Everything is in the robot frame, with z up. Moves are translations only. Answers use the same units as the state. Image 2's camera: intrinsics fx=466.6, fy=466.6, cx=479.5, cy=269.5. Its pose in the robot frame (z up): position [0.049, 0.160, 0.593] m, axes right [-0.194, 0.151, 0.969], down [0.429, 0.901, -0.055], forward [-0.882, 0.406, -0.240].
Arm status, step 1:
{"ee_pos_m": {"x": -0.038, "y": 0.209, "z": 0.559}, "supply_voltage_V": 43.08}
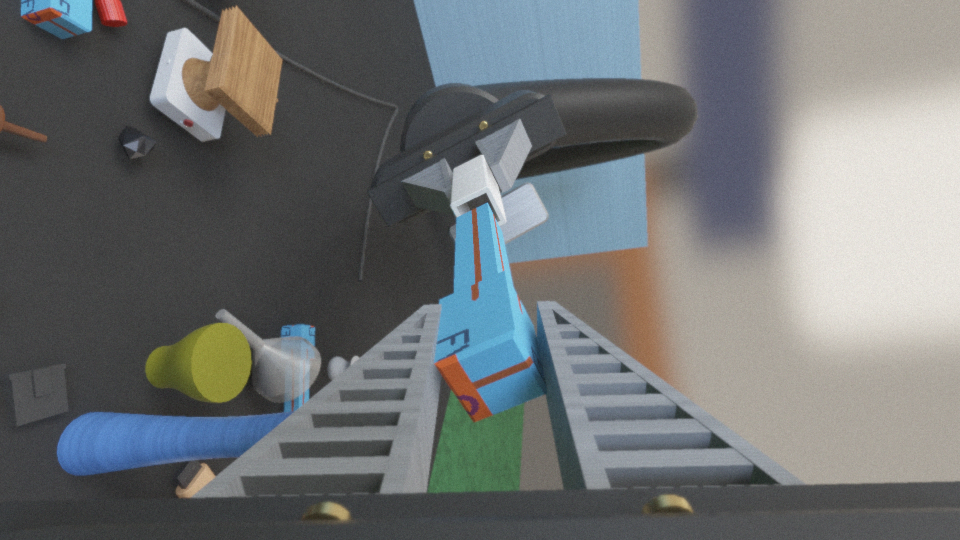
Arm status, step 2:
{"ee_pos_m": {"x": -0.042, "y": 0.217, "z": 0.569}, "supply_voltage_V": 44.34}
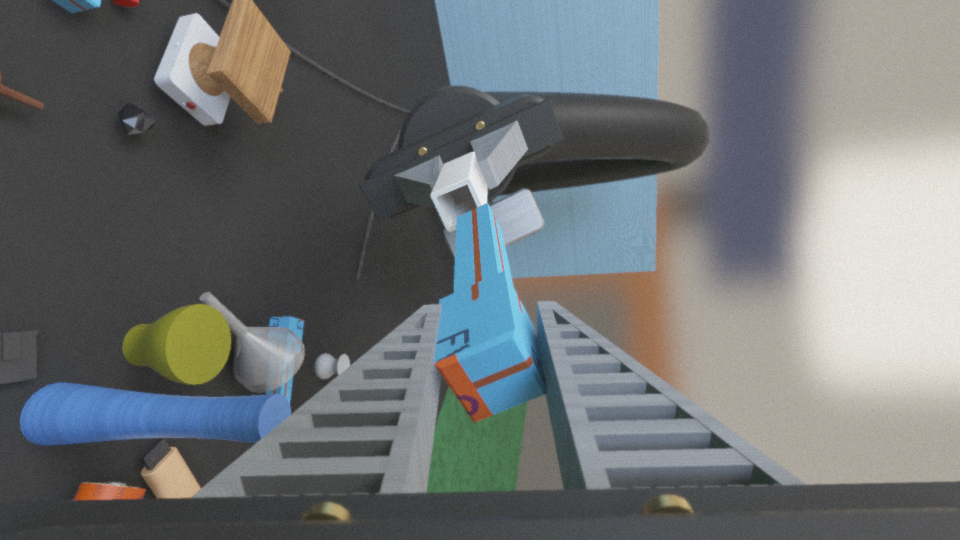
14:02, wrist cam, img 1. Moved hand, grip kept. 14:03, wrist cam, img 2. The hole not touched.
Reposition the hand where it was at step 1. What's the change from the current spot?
{"x": 0.004, "y": -0.008, "z": -0.010}
